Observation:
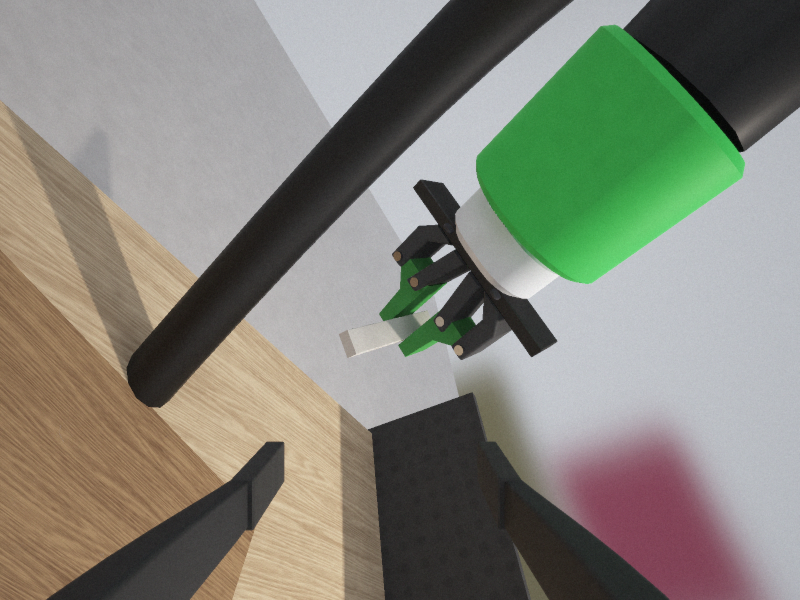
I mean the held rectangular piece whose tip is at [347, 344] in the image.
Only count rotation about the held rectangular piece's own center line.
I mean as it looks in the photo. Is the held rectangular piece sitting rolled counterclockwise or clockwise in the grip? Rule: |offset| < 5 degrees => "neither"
clockwise
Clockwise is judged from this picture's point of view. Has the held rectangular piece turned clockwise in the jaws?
yes
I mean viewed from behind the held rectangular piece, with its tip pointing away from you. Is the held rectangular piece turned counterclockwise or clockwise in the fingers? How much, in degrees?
counterclockwise, 14 degrees
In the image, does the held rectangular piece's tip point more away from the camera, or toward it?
toward
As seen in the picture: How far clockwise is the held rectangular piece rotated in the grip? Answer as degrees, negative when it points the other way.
+14
